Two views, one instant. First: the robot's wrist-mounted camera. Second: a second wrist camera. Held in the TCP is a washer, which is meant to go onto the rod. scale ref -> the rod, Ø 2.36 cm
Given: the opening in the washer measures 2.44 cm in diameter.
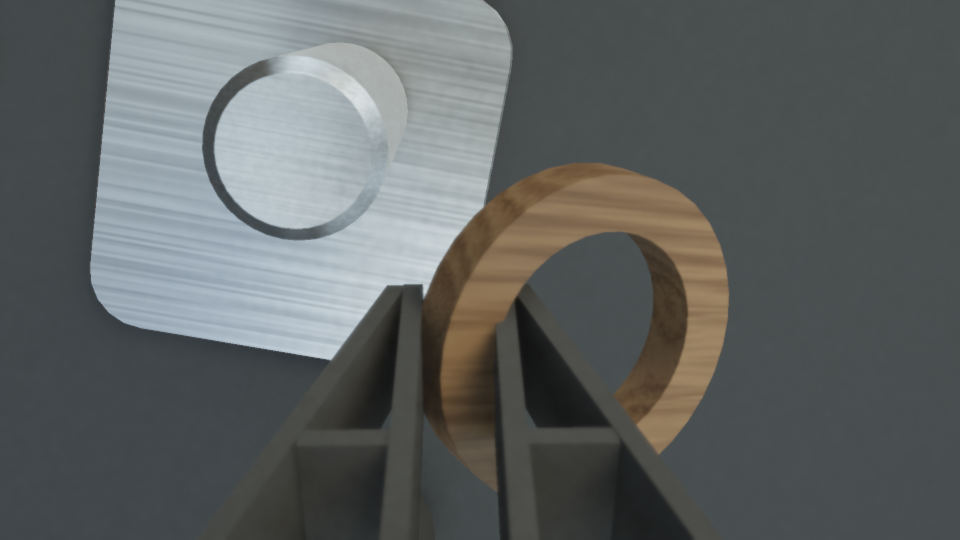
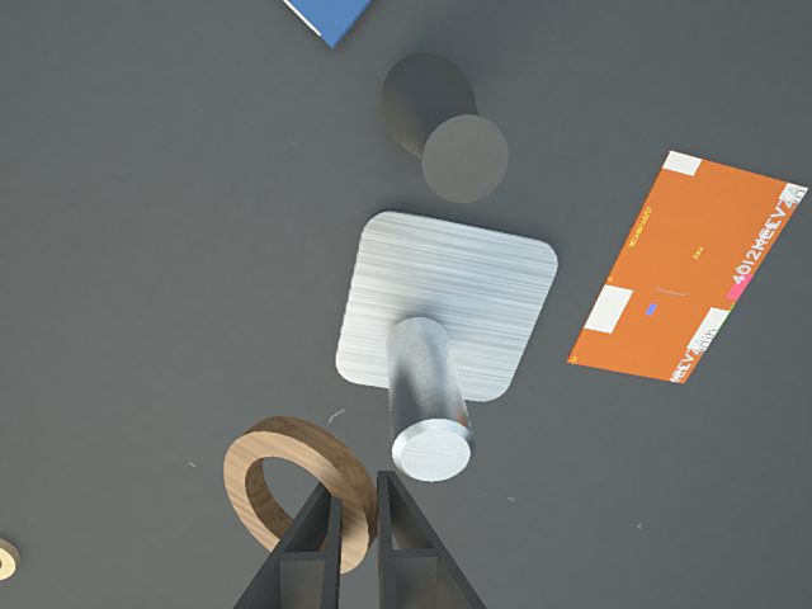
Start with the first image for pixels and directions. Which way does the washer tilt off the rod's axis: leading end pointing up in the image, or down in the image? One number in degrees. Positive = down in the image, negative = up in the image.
-5
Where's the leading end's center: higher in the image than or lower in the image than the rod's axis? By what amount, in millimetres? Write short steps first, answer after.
Leading end at (563, 326), rod at (293, 152)
Gap along the axis ≈ 23.7 mm
Pushed straight on, it lands at (544, 272)
Its miss has a component of 120.9 px down in the image
Scale that way ≈ 7.71 px/mm
Offset = 120.9 / 7.71 = 15.7 mm
Final answer: Lower, 15.7 mm
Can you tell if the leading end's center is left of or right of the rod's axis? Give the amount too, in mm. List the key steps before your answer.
Leading end at (563, 326), rod at (293, 152)
Gap along the axis ≈ 23.7 mm
Pushed straight on, it lands at (544, 272)
Its miss has a component of 249.9 px right
Scale that way ≈ 7.85 px/mm
Offset = 249.9 / 7.85 = 31.8 mm
Final answer: Right, 31.8 mm
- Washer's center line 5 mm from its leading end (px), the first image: (590, 342)
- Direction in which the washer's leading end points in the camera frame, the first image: [-0.50, -0.30, 0.82]
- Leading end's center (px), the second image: (308, 487)
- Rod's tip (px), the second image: (435, 456)
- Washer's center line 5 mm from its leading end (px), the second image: (294, 503)
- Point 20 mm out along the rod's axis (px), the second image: (444, 517)
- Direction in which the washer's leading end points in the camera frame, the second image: [0.41, -0.35, 0.84]
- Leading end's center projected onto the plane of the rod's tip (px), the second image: (317, 413)
